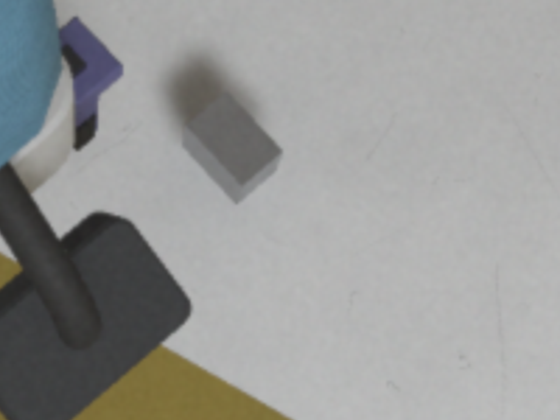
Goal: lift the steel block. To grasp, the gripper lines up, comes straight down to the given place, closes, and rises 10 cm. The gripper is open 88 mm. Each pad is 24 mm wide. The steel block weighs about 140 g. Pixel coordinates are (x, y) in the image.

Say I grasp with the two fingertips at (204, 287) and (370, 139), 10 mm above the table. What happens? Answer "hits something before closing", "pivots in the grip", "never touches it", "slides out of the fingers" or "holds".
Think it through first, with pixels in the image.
Way in: clear.
Between the pads: nothing. They close 5 mm to the side of it.
Answer: never touches it
